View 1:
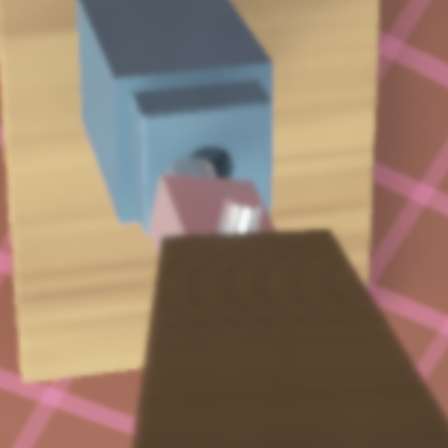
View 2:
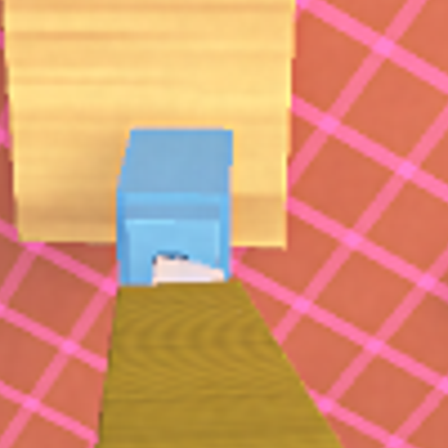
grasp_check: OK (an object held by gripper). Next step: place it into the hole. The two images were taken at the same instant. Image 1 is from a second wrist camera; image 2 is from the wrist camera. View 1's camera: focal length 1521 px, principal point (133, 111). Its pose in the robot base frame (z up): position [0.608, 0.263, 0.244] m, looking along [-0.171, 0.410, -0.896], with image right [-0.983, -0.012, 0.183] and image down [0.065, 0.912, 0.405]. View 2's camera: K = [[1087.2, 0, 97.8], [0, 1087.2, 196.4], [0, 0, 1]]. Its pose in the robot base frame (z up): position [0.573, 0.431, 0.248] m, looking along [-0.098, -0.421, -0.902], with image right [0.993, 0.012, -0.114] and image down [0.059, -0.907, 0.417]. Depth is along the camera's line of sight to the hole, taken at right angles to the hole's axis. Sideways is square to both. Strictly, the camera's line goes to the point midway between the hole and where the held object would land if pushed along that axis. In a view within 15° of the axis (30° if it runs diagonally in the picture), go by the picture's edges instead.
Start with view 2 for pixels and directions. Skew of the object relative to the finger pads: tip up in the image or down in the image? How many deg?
Hard to tell from this view: somewhere between 9° up and 38° down. I'd look again from closer, or from another side.
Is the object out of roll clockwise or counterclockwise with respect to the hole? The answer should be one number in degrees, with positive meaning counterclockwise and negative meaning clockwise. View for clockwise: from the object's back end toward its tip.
-12
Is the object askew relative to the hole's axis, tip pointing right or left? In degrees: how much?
1° right
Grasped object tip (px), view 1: (189, 177)
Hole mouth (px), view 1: (208, 169)
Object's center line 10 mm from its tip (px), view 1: (208, 224)
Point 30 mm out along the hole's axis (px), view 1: (275, 299)
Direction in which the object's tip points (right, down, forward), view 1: [-0.19, -0.48, 0.85]
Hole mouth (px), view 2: (171, 263)
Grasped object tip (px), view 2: (187, 269)
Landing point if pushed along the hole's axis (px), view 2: (187, 264)
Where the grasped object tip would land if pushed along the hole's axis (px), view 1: (186, 171)
